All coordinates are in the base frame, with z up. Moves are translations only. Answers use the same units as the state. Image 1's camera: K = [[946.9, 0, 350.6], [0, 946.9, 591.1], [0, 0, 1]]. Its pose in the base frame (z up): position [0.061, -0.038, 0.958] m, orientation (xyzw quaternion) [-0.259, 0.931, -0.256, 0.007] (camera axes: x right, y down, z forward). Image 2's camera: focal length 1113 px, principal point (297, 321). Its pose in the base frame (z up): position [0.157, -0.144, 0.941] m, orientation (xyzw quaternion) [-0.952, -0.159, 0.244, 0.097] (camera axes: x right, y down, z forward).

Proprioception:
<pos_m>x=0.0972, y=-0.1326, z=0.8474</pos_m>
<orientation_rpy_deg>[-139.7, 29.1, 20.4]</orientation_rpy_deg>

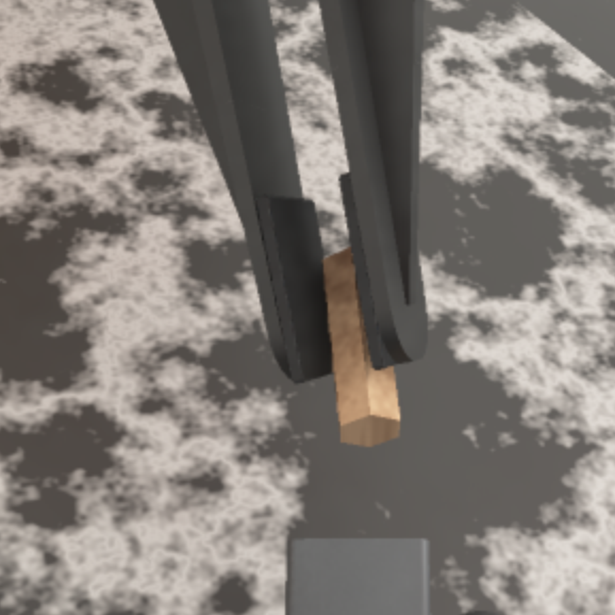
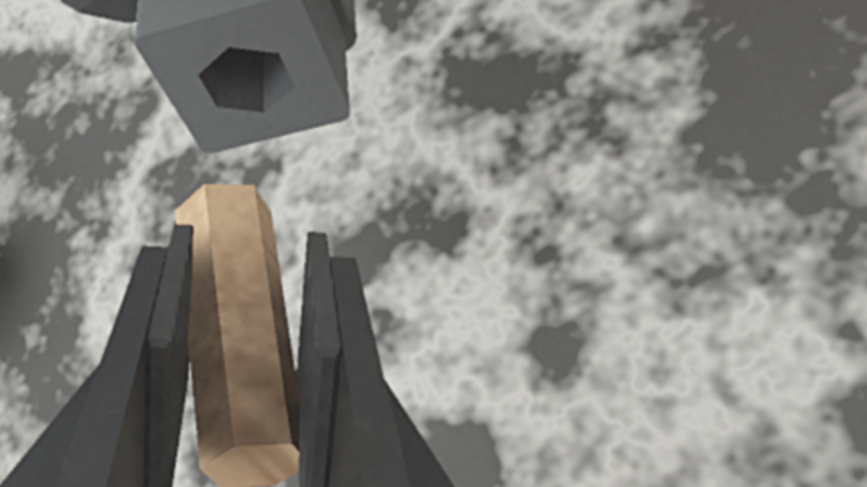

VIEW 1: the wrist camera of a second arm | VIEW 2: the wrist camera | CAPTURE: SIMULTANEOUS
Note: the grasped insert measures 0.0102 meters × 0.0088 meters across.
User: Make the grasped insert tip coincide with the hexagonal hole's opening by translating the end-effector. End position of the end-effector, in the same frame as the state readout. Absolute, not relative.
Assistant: x=0.0889, y=-0.1156, z=0.8408
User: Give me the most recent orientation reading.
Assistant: [-139.7, 29.1, 20.4]
